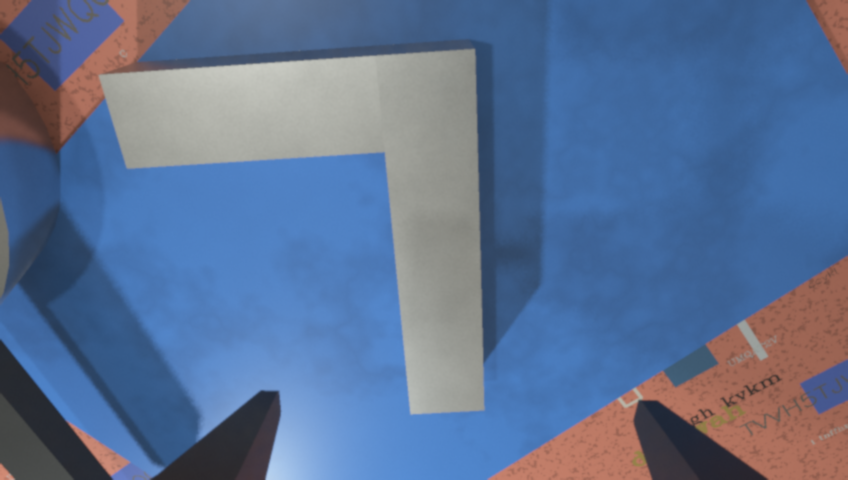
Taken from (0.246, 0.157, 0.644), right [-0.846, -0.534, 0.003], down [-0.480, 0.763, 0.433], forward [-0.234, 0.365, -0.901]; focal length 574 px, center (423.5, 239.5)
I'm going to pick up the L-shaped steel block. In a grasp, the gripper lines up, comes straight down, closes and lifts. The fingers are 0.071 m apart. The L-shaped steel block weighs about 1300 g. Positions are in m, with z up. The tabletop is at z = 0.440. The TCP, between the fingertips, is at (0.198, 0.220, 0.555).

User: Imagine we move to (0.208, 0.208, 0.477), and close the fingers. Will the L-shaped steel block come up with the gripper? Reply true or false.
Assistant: false

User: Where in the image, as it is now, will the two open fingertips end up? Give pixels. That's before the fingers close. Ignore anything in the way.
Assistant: (323, 189) and (552, 196)

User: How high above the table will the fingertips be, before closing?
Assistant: 0.037 m

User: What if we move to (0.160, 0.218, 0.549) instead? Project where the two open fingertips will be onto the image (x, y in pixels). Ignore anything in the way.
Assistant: (445, 447) and (761, 455)

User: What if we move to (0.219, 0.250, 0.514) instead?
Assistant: (195, 338) and (456, 345)

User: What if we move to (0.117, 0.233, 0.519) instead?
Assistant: (535, 459) and (772, 464)

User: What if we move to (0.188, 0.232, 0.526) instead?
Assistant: (318, 368) and (596, 375)
